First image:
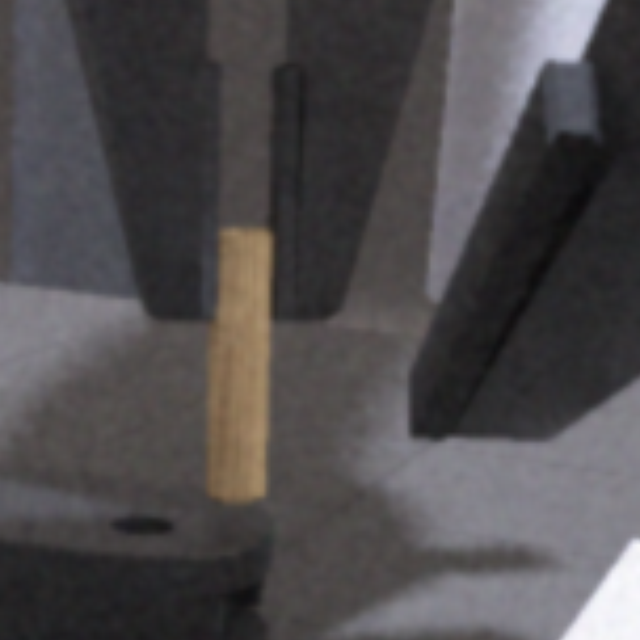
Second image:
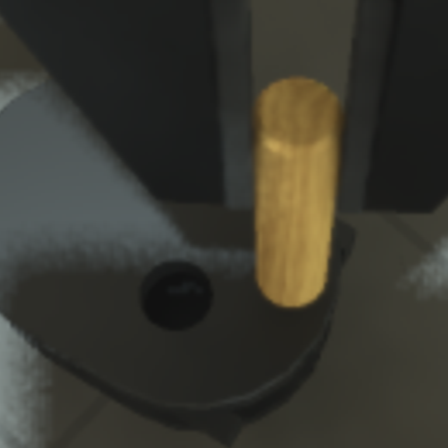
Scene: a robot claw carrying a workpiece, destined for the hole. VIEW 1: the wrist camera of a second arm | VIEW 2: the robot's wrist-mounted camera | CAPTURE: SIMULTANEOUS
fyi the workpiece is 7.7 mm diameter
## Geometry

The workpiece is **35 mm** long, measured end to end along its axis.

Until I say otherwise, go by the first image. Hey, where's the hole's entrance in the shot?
(142, 525)
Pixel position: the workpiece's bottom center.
(235, 498)
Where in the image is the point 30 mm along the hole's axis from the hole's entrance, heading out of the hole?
(153, 294)
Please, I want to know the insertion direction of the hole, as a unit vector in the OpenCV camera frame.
[-0.04, 0.93, 0.36]
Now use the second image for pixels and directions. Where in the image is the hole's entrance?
(176, 295)
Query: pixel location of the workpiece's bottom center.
(291, 277)
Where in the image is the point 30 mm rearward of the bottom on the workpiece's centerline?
(297, 141)
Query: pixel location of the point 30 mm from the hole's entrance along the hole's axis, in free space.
(148, 209)
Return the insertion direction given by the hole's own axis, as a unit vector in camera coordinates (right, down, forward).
[-0.04, 0.21, 0.98]
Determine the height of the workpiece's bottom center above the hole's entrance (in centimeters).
0.27 cm
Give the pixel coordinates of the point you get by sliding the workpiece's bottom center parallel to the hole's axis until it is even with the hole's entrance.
(290, 283)
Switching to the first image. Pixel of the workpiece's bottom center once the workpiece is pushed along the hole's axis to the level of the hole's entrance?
(234, 518)
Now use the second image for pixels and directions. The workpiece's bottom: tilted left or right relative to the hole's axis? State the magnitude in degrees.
Left, 1 degree
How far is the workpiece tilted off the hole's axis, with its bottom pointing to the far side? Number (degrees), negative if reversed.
-8
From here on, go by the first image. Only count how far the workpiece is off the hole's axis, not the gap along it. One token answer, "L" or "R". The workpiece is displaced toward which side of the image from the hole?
R
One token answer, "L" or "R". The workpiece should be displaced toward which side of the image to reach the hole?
L
